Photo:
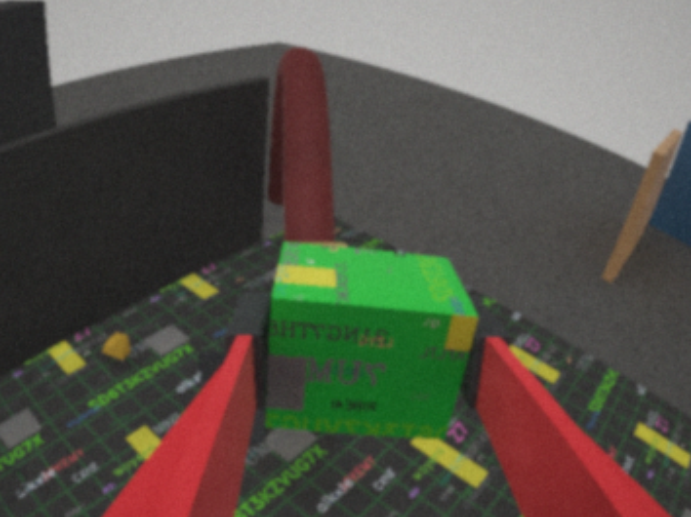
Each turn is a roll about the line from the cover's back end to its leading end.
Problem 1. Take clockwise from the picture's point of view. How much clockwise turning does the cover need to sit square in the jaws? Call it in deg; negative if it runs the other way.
-5
